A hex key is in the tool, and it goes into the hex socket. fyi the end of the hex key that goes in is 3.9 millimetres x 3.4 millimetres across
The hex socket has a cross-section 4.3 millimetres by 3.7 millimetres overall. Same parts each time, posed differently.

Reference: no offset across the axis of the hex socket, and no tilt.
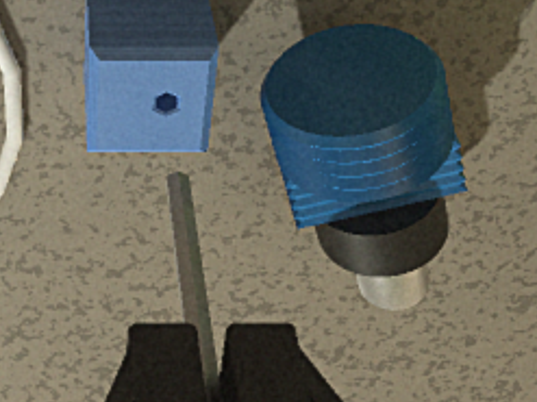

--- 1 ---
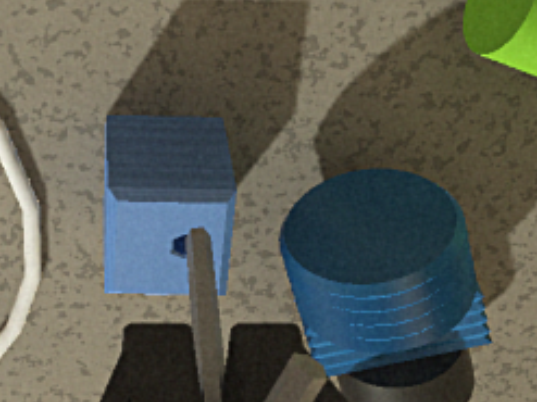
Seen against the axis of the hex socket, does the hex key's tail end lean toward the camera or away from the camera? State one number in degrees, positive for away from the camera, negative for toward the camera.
-10

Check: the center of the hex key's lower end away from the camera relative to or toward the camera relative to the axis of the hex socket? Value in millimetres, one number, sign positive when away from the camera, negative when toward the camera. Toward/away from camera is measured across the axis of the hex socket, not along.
-8.3

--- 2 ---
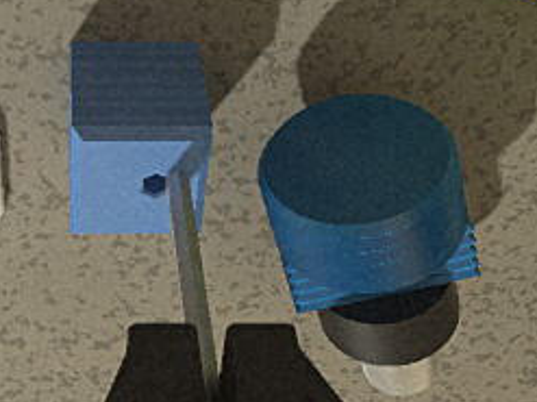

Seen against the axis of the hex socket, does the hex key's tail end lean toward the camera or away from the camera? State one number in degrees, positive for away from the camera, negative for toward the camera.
0

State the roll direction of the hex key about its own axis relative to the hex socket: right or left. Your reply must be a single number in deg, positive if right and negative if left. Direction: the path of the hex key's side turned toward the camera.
0

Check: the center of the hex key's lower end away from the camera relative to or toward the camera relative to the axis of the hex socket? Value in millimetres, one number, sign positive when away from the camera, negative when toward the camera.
-1.0

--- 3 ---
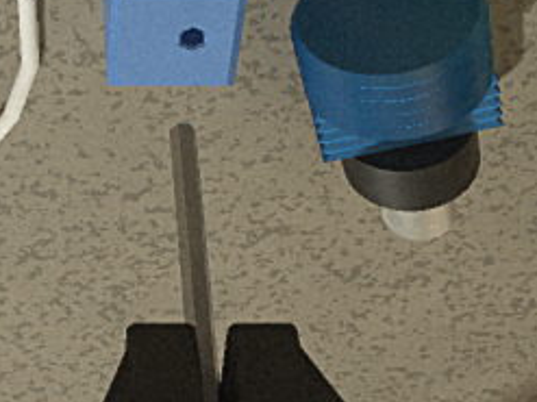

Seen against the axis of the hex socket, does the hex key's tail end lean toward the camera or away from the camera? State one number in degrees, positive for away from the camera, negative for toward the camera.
11

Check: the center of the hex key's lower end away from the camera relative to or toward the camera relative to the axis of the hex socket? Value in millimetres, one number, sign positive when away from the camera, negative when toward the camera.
1.0

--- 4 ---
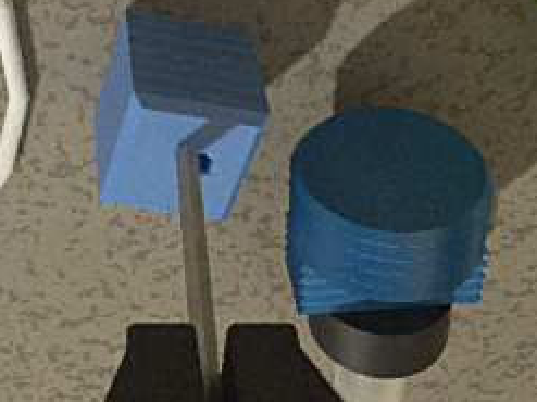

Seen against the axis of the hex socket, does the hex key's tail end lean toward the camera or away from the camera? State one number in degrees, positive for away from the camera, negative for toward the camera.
9

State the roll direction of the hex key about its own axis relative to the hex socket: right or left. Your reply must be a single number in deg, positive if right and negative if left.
-12

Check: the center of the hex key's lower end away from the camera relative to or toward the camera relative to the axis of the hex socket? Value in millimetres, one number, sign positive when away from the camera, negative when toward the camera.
-3.4

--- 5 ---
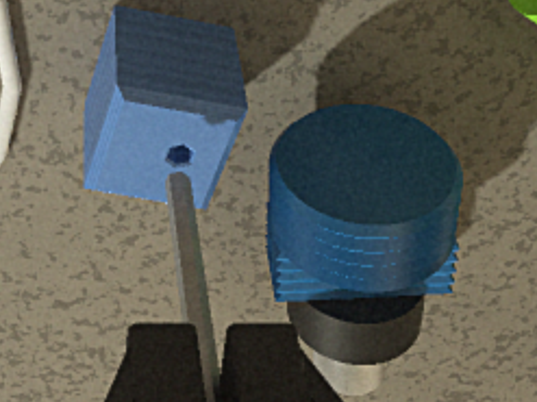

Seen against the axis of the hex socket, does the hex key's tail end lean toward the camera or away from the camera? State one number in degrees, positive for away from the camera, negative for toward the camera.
0

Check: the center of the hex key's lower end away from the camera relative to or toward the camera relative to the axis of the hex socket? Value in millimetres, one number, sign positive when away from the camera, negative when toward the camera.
-1.7

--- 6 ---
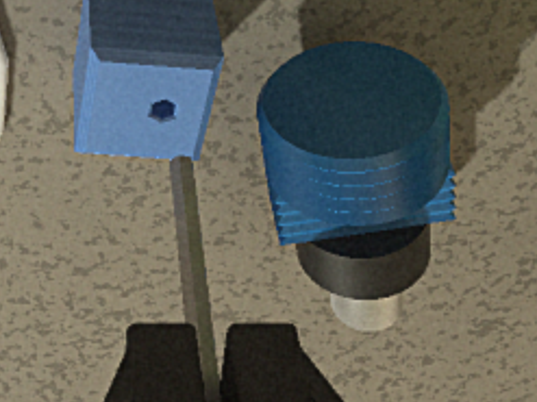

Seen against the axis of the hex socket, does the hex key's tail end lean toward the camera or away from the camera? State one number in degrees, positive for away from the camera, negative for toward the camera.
4

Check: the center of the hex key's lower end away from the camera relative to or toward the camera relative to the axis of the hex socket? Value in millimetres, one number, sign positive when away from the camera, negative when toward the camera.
-0.3

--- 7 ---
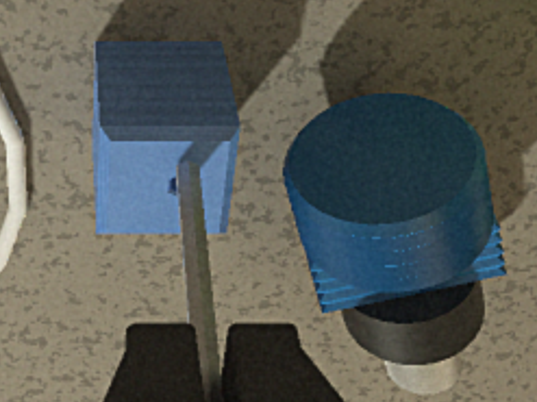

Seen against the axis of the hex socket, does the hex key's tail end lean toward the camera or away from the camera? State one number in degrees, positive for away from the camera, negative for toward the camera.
3

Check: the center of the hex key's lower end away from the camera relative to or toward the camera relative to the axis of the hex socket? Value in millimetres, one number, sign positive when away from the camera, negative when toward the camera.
-3.7
